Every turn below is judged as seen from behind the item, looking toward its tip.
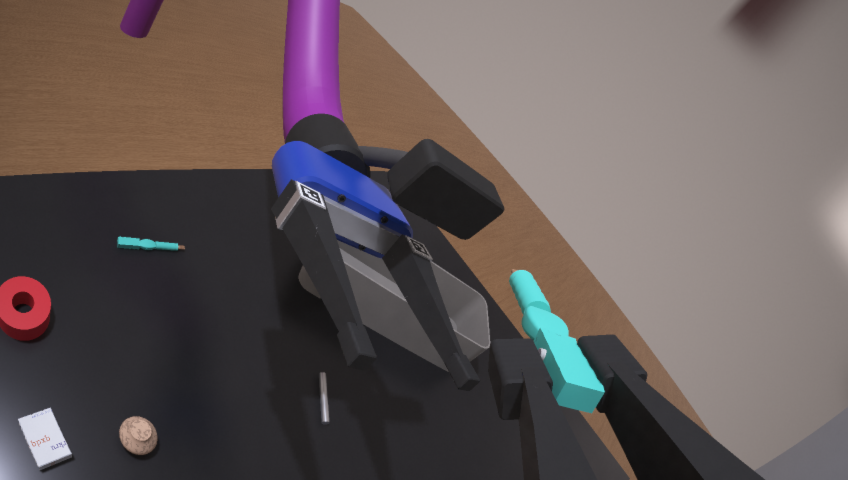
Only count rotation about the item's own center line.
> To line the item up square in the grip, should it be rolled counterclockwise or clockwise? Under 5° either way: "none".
Counterclockwise
